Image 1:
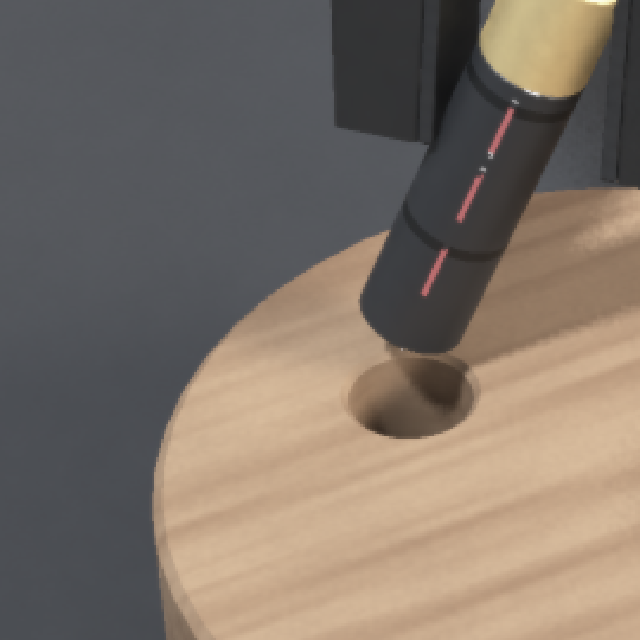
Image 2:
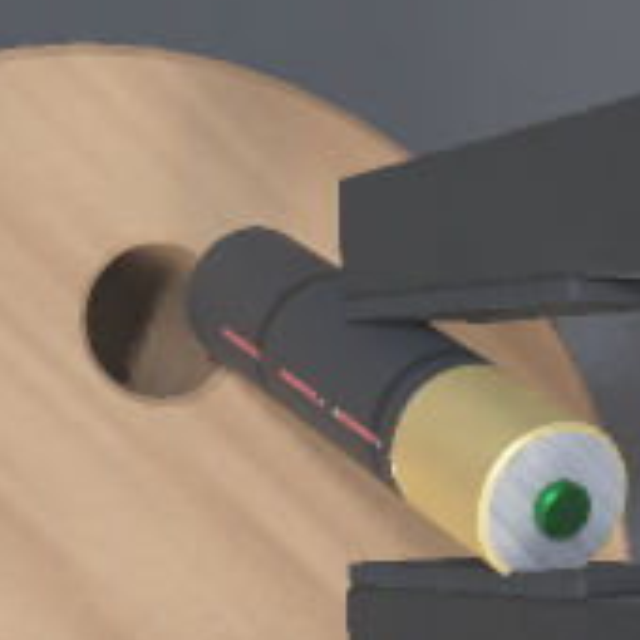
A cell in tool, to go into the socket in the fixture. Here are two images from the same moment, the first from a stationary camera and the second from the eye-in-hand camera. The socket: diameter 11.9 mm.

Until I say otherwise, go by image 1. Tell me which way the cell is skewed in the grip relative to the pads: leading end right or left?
Left
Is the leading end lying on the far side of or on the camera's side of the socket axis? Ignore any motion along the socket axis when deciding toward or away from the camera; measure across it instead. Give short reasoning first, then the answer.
Image 1: leading end at (410, 318), socket at (410, 392)
Image 2: leading end at (247, 292), socket at (163, 319)
Let g be the gap along the axis, d the offset away from image 1's camera, and s the offset to the right in image 1
s ≈ 0.3 mm
In image 1 it looks 7.0 mm out along the axis: 0.76 g + 0.65 d = 7.0
In image 2 it looks 6.5 mm out along the axis: 0.31 g + 0.93 d + 0.2 s = 6.5
Solving: g = 4.6 mm, d = 5.4 mm
Answer: Far side
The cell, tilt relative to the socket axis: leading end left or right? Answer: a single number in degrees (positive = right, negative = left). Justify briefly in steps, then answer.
Leading end at (410, 318)
30 mm back along its center line: (523, 80)
If it were straight, that would be at (398, 60)
The difference has a component of 123.5 px right
At about 11.14 px/mm, that's 123.5 / 11.14 = 11.1 mm
Its back end leans asin(11.1 / 30) = 22° that way, so its leading end points left
Answer: -22
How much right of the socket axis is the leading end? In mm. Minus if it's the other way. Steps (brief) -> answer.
Leading end at (410, 318), socket at (410, 392)
Gap along the axis ≈ 4.6 mm
Pushed straight in, it lands at (411, 355)
Its miss has a component of 2.8 px right
Scale that way ≈ 10.51 px/mm
Offset = 2.8 / 10.51 = 0.3 mm
Answer: 0.3
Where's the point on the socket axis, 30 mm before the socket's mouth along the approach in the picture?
(399, 138)
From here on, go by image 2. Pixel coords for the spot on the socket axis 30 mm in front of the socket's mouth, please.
(304, 294)
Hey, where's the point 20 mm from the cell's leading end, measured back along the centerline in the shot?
(371, 378)
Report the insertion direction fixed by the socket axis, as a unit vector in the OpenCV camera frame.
[-0.33, 0.06, 0.94]
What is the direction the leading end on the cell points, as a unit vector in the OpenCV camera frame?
[-0.42, -0.29, 0.86]
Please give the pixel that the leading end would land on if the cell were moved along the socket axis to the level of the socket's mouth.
(227, 296)
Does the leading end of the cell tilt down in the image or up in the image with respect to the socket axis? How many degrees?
Up, 22°
